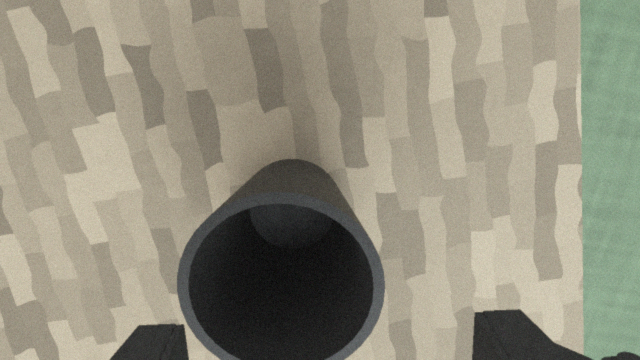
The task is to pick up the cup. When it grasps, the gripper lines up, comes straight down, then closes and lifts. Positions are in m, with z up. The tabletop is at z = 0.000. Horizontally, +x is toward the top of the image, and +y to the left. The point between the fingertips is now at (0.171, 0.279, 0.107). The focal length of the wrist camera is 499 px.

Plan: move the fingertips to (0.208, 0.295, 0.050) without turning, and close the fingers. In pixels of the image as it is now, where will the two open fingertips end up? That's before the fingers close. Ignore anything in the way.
(173, 147) and (381, 138)

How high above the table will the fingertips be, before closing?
0.050 m

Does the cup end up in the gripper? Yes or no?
No

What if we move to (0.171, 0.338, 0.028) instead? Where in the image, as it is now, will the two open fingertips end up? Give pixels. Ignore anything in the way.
(86, 227) and (260, 220)
